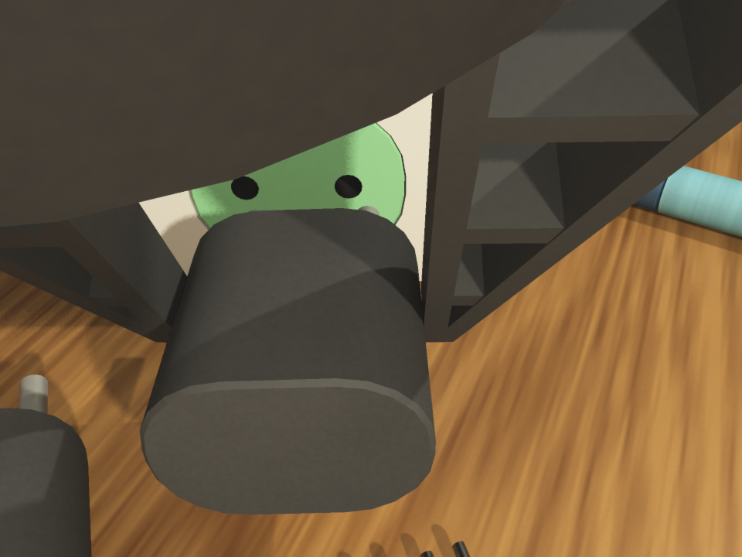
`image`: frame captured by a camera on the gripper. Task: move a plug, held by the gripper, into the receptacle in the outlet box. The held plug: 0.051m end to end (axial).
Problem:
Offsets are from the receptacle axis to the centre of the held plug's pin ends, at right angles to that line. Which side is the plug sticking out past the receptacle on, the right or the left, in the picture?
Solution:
right

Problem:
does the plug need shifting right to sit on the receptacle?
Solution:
no

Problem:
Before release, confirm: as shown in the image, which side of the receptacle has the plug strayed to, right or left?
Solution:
Right

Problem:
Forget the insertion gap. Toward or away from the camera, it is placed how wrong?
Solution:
Too much toward the camera

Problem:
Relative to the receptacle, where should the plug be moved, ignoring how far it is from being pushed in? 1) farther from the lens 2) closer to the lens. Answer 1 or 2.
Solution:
1
